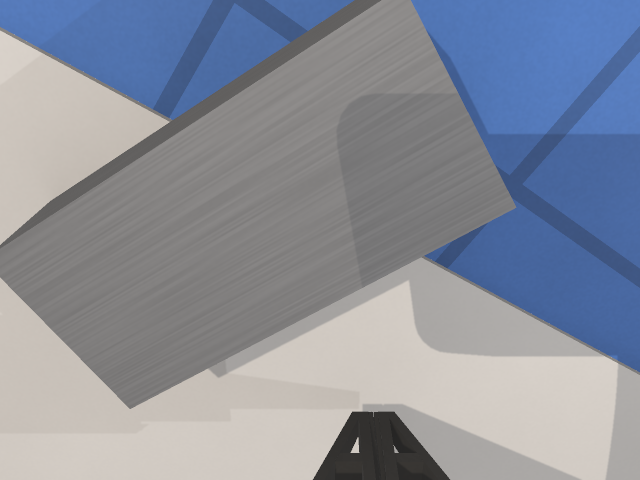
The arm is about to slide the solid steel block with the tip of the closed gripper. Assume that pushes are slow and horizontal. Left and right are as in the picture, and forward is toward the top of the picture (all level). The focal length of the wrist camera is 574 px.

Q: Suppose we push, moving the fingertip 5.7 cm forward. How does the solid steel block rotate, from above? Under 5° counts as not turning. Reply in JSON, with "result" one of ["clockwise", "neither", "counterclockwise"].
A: {"result": "counterclockwise"}

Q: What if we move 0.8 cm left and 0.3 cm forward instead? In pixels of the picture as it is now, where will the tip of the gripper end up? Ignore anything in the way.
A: (336, 410)
